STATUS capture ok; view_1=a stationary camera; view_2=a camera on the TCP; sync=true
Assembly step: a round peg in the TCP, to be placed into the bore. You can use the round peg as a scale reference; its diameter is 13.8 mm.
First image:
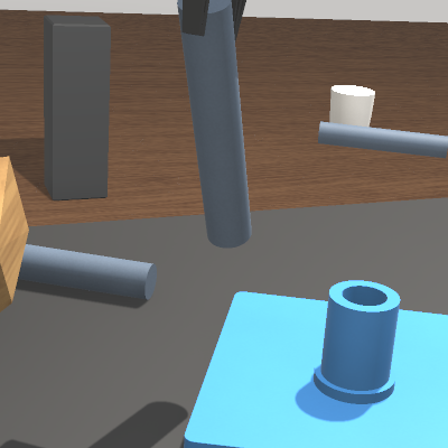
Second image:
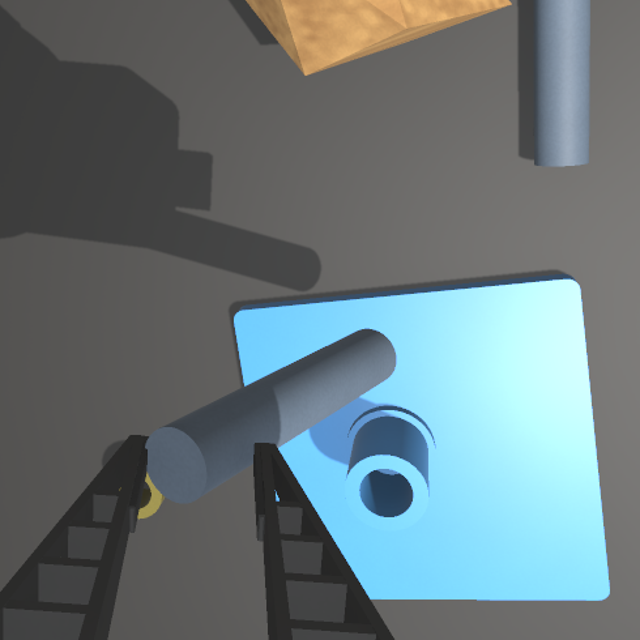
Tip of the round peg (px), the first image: (229, 233)
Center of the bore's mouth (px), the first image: (364, 295)
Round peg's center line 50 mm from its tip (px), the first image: (214, 98)
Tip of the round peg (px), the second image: (370, 355)
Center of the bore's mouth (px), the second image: (386, 493)
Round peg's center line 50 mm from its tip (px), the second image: (264, 415)
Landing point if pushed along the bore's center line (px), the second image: (373, 338)
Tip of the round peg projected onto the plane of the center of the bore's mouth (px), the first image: (226, 276)

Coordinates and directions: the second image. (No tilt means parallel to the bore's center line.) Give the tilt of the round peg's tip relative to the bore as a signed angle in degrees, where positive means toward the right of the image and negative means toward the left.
+21°

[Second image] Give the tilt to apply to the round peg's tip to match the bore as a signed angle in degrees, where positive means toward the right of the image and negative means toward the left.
-21°

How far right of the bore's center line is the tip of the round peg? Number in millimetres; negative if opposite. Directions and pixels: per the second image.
-8.7

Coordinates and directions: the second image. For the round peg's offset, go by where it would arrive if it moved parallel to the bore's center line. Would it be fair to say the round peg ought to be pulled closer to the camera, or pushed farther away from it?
pushed

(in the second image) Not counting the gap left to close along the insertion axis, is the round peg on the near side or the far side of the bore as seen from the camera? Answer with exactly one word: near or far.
near

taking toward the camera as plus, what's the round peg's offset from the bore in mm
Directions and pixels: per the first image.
-4.7 mm

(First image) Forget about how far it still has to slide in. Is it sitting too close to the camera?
No

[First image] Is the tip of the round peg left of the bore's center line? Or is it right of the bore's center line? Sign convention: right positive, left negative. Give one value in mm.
-43.9

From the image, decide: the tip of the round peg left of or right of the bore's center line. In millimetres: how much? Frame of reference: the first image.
Left, 43.9 mm
